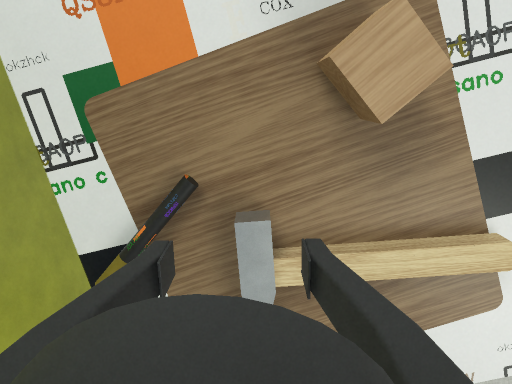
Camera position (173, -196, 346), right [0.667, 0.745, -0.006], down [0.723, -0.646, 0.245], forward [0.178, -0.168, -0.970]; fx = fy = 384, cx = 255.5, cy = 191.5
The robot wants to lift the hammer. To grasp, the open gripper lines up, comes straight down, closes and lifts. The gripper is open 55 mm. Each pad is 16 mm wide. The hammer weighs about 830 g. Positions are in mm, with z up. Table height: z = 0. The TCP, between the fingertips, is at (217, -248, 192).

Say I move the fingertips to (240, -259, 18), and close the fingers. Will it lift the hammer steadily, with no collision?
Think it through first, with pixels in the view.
Open fingertips: (225, 202) and (287, 201)
Their height above the table: 18 mm
Way in: clear.
Between the pads: nothing. They close 5 mm to the side of it.
Answer: No.

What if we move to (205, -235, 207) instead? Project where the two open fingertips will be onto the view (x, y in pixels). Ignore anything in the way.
(168, 230) and (310, 228)

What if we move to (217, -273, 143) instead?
(160, 250) and (257, 249)
